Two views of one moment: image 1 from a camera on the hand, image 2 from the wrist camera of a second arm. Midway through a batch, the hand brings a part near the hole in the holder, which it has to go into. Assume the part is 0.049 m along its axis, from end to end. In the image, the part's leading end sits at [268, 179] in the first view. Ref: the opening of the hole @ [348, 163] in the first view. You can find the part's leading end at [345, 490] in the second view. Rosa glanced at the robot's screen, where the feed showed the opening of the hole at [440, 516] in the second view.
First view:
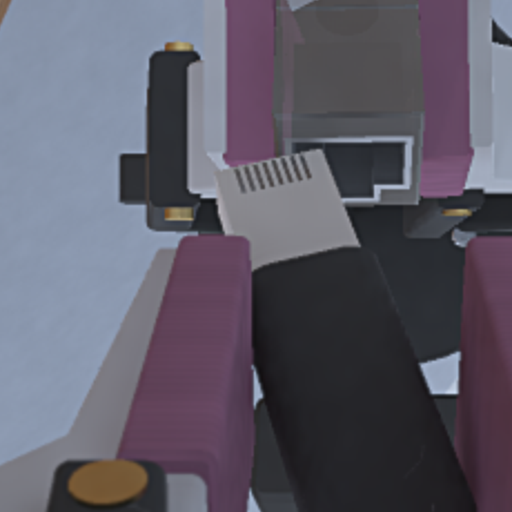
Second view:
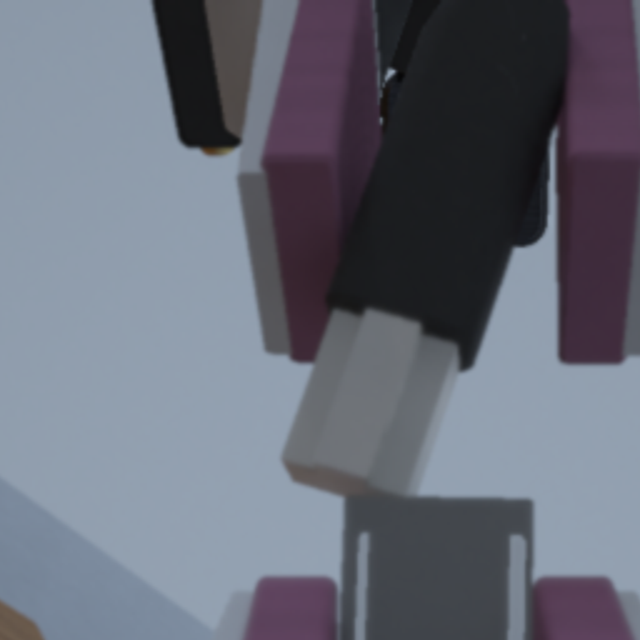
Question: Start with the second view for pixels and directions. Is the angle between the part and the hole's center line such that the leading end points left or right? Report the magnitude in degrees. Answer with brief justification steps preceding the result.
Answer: Leading end at [345, 490]
30 mm back along its center line: [449, 193]
If it were straight, that would be at [358, 177]
The difference has a component of 91.9 px right
At about 10.73 px/mm, that's 91.9 / 10.73 = 8.6 mm
Its rear end leans asin(8.6 / 30) = 17° that way, so its leading end points left
Answer: Left, 17 degrees
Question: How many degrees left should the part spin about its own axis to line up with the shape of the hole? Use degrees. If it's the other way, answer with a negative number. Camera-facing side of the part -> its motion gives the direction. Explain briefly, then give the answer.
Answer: Across its leading end, its midline runs from [285, 471] to [406, 508]
Matched to the hole, that would run from [284, 471] to [407, 509]
So it's rolled about 2° left
Answer: -2
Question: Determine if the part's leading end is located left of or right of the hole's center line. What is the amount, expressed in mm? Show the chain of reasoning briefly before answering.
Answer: Leading end at [345, 490], hole at [440, 516]
Gap along the axis ≈ 2.3 mm
Pushed straight in, it lands at [344, 515]
Its miss has a component of 96.1 px left
Scale that way ≈ 11.24 px/mm
Offset = 96.1 / 11.24 = 8.5 mm
Answer: Left, 8.5 mm
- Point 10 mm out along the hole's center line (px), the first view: [349, 237]
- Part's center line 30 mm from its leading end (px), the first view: [350, 413]
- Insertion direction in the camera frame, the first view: [0.01, -0.81, 0.59]
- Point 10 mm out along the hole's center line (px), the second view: [443, 407]
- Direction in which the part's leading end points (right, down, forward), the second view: [-0.32, 0.93, -0.16]
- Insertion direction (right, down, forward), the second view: [-0.03, 0.99, -0.16]
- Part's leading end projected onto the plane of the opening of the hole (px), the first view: [269, 162]
